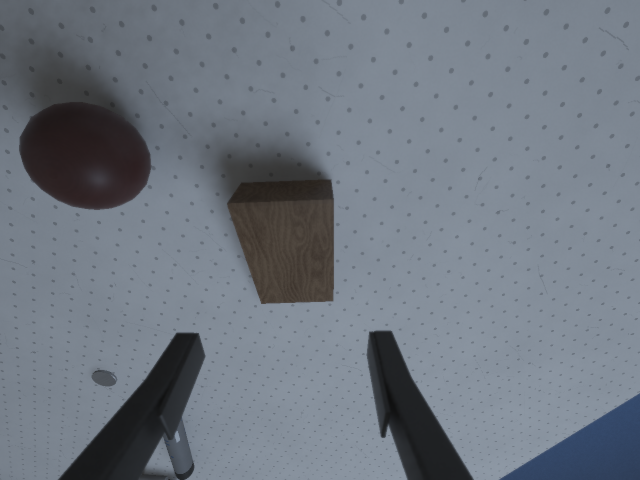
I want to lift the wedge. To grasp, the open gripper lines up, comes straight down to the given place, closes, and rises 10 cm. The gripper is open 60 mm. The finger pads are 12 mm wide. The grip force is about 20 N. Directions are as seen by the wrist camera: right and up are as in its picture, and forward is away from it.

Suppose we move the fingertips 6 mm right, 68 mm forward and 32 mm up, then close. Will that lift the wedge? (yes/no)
no
